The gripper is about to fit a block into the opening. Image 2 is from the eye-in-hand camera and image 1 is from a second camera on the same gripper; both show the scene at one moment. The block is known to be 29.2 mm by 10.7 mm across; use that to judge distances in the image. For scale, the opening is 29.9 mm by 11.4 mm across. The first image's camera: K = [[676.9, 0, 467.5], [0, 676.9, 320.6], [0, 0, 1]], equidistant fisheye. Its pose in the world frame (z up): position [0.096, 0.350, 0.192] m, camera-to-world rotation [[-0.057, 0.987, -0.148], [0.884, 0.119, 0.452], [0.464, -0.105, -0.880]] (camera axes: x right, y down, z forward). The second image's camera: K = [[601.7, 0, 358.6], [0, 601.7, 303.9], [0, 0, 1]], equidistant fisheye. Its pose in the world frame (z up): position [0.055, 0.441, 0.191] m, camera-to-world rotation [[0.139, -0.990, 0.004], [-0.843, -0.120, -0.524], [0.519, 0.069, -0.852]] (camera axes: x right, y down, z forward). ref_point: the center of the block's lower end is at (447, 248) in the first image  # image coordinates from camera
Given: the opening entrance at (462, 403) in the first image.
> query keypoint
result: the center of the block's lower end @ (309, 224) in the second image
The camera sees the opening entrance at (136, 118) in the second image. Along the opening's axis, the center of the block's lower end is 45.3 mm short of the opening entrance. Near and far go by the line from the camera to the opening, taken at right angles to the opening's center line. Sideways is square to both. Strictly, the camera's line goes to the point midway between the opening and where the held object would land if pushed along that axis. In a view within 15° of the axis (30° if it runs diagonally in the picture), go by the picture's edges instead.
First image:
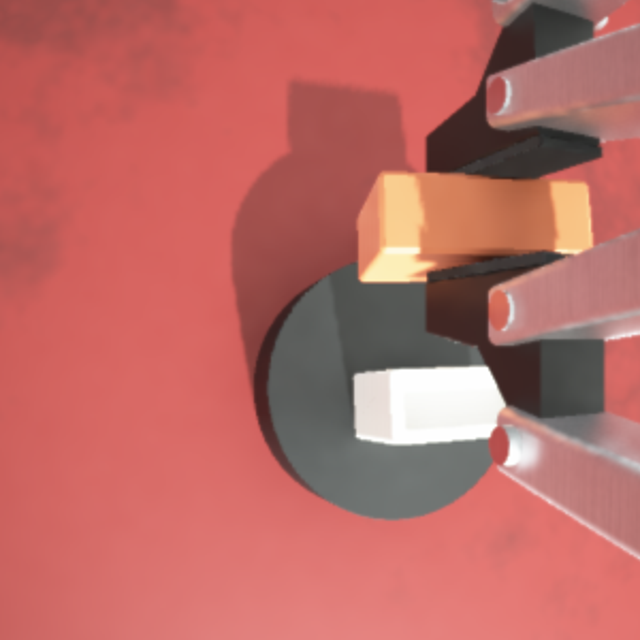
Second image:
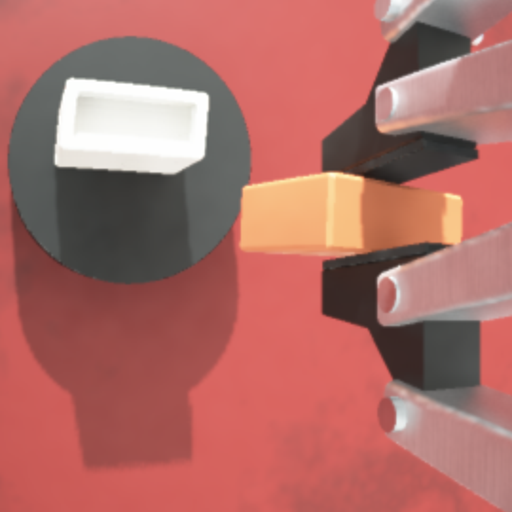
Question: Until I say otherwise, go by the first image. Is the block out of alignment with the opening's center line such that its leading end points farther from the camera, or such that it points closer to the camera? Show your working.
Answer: Leading end at (447, 248)
20 mm back along its center line: (484, 218)
If it were straight, that would be at (511, 220)
The difference has a component of 25.0 px closer to the camera
At about 6.27 px/mm, that's 25.0 / 6.27 = 4.0 mm
Its back end leans asin(4.0 / 20) = 12° that way, so its leading end points farther from the camera
So: farther

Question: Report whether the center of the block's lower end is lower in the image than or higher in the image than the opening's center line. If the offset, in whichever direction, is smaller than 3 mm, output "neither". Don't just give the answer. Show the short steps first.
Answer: Leading end at (447, 248), opening at (462, 403)
Gap along the axis ≈ 45.3 mm
Pushed straight in, it lands at (358, 289)
Its miss has a component of 130.4 px up in the image
Scale that way ≈ 4.4 px/mm
Offset = 130.4 / 4.4 = 29.6 mm
So: higher

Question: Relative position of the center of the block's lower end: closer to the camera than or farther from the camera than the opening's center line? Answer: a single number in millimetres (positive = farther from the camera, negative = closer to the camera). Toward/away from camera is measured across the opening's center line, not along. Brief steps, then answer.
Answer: The first image: leading end at (447, 248), opening at (462, 403)
The second image: leading end at (309, 224), opening at (136, 118)
Let g be the gap along the axis, d the offset away from the first image's camera, and s the offset downward in the first image
s ≈ -29.7 mm
In the first image it looks -2.6 mm out along the axis: 0.46 g + 0.87 d + 0.18 s = -2.6
In the second image it looks 4.9 mm out along the axis: 0.28 g - 0.65 d + 0.71 s = 4.9
Solving: g = 45.0 mm, d = -20.6 mm
So: -20.6
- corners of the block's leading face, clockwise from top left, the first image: (361, 219), (526, 222), (529, 277), (362, 277)
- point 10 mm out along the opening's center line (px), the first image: (483, 403)
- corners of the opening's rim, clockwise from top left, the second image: (77, 90), (197, 102), (194, 147), (72, 137)
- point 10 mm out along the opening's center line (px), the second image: (144, 109)
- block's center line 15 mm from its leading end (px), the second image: (367, 221)
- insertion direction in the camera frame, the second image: [-0.52, -0.07, 0.85]
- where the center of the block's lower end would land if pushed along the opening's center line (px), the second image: (227, 234)

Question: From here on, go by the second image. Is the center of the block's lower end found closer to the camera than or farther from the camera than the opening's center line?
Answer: farther

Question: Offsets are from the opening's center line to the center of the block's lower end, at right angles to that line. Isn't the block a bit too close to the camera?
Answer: No
